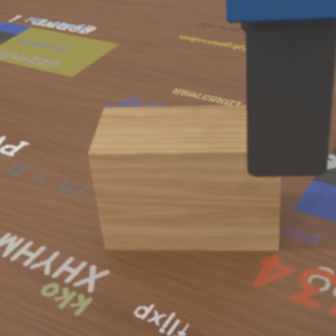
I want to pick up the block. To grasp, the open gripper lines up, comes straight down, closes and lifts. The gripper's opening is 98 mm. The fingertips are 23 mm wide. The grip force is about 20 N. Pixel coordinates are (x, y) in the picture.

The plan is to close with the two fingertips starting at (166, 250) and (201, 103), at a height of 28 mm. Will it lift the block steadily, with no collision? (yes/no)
yes
